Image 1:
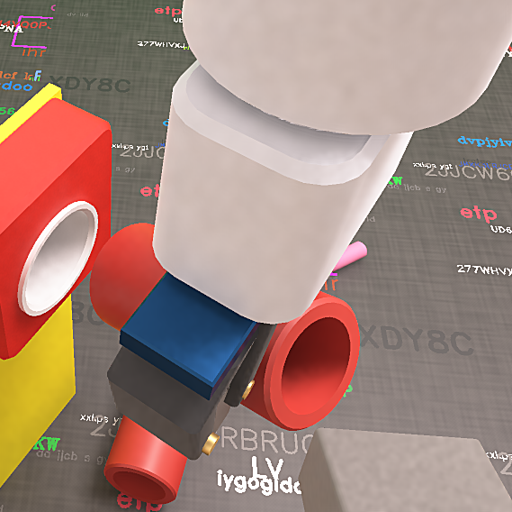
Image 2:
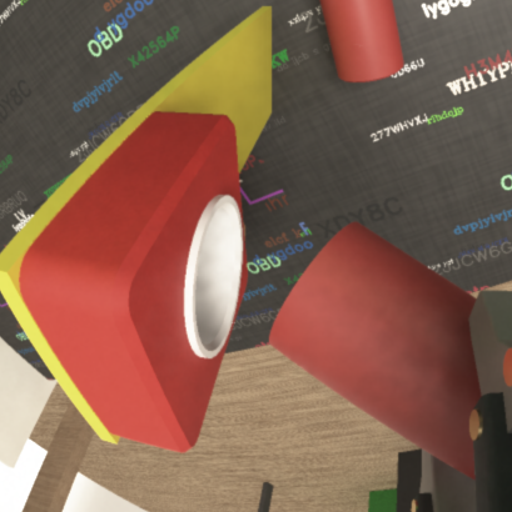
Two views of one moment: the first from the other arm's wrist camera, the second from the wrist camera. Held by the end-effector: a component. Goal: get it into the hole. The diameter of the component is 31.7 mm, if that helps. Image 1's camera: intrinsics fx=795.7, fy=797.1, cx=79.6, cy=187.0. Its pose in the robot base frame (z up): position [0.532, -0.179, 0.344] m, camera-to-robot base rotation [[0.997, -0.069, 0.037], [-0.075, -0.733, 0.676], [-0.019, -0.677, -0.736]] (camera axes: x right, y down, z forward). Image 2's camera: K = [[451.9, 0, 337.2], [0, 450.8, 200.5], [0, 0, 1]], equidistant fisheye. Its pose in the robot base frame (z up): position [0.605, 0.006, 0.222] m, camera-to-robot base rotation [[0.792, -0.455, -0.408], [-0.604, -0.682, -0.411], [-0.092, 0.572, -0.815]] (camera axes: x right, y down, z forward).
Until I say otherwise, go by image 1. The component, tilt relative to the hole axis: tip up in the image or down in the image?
Down
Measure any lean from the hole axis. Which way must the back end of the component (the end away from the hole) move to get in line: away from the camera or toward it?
Away from the camera
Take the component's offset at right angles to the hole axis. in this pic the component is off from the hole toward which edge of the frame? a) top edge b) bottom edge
a
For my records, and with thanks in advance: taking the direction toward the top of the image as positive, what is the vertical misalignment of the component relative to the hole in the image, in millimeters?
+6.6 mm
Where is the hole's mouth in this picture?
(61, 260)
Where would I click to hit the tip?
(134, 275)
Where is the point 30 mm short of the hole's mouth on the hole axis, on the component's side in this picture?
(145, 308)
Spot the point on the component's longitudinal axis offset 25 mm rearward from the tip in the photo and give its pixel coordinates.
(191, 304)
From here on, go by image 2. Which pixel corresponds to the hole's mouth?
(221, 277)
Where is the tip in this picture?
(316, 285)
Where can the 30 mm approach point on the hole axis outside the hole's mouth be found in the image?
(351, 292)
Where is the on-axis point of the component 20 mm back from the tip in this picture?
(395, 339)
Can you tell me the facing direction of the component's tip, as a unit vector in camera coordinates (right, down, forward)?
[-0.81, -0.52, 0.26]
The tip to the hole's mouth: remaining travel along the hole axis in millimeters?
22.6 mm
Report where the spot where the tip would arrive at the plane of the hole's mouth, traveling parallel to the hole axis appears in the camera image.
(213, 272)
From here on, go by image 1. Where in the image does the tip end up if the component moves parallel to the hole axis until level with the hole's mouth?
(71, 240)
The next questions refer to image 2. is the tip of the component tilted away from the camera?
yes
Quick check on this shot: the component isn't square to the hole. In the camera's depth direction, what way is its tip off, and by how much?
Away from the camera, 9°
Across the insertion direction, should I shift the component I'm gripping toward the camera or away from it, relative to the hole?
I should shift it away from the camera.
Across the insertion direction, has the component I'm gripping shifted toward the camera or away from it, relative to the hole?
It has shifted toward the camera.
